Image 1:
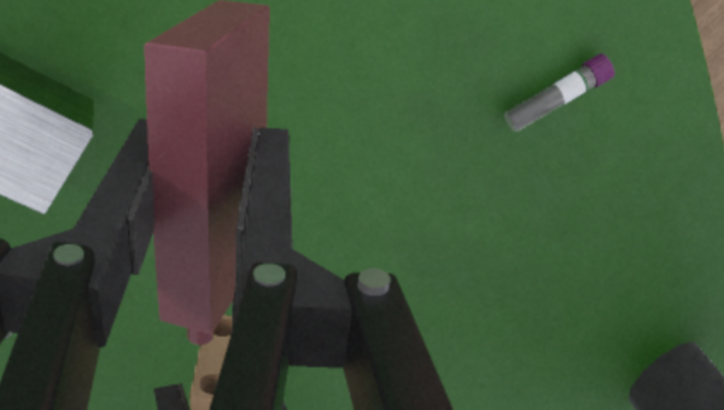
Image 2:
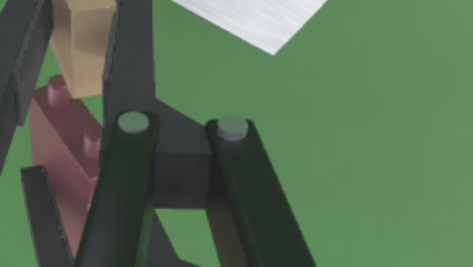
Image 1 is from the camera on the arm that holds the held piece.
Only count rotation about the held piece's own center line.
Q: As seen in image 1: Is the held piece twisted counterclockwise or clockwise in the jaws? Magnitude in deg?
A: 15° clockwise
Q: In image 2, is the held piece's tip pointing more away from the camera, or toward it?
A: Toward
